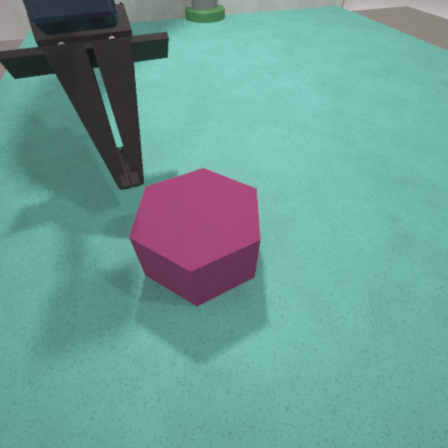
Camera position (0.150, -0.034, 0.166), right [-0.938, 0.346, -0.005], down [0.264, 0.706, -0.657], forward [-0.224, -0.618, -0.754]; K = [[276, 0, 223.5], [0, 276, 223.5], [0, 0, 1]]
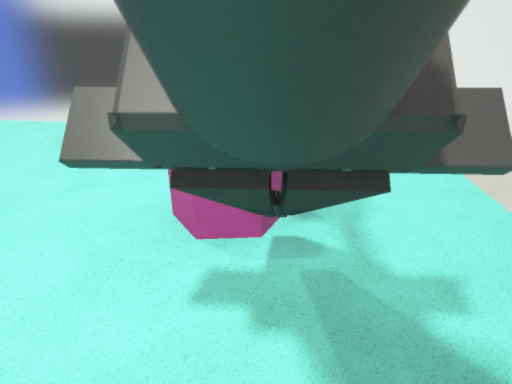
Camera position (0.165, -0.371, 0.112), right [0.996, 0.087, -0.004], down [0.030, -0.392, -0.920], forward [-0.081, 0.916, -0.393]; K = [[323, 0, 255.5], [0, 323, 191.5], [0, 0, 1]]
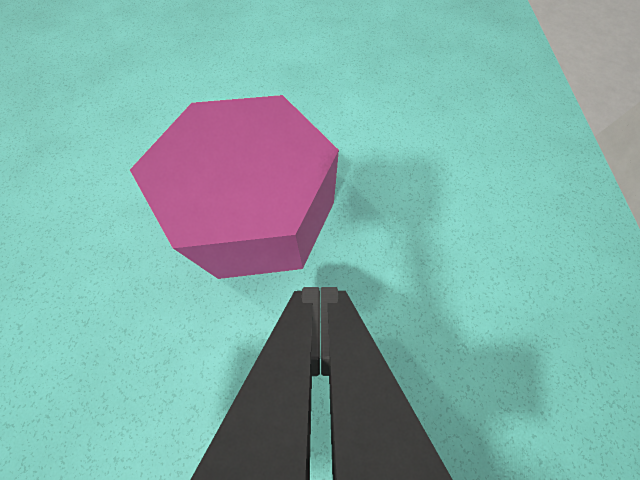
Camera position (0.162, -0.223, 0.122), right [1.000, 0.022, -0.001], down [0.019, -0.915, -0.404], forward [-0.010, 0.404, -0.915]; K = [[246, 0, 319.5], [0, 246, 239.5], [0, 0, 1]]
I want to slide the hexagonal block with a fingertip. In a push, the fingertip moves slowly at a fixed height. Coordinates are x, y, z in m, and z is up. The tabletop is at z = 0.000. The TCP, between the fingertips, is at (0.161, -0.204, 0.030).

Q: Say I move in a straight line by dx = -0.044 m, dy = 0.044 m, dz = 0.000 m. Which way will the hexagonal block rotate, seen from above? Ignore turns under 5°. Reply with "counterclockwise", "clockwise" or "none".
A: clockwise

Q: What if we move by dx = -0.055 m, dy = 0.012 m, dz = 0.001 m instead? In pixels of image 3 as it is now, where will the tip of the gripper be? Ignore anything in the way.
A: (181, 260)
